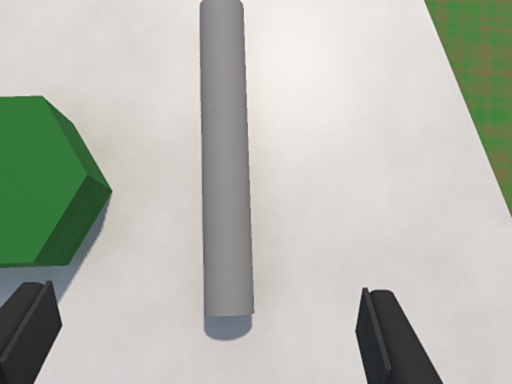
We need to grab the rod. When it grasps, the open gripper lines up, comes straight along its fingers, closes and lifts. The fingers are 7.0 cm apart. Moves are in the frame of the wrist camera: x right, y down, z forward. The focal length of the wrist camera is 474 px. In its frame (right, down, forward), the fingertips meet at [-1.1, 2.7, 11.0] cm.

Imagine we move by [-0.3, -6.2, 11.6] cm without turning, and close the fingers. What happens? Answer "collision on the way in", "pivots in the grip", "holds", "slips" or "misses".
holds

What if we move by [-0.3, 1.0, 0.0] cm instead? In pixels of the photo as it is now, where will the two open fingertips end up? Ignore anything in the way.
[45, 344] and [345, 350]
